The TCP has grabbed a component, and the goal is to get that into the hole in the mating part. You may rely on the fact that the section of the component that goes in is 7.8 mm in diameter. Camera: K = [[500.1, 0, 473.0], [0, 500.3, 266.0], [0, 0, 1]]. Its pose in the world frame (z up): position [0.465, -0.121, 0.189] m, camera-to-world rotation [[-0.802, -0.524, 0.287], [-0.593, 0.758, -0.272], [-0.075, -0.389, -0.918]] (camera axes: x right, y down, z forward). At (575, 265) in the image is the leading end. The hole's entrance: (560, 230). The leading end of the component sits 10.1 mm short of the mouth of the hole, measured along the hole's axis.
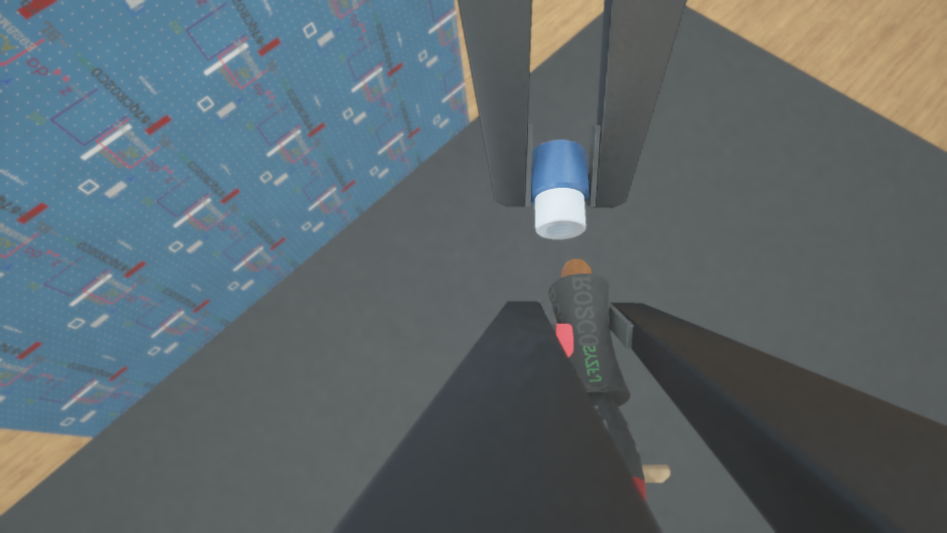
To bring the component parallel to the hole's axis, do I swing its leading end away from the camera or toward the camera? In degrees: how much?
toward, 18°

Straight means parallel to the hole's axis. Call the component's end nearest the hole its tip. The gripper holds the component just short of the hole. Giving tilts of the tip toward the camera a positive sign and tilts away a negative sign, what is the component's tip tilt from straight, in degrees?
-18°

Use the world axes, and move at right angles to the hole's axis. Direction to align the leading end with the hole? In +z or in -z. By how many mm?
+z, 0.3 mm

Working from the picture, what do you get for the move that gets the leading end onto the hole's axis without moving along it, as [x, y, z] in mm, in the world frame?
[2.8, 2.0, 0.3]

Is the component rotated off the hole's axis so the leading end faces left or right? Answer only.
left

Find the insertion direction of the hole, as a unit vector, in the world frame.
[0.58, -0.82, 0.06]

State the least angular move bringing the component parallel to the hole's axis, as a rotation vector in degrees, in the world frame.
[-15, -10, -2]

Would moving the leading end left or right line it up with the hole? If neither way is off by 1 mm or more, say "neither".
left

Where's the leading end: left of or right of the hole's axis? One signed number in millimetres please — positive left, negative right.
-3.4

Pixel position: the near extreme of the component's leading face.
(574, 259)

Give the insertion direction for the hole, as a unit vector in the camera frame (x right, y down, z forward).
[0.02, -0.94, 0.33]

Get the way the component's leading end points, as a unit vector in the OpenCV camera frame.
[0.01, -0.80, 0.61]

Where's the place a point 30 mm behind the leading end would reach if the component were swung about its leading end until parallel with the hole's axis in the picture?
(581, 379)

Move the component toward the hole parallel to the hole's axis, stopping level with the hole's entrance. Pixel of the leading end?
(573, 230)
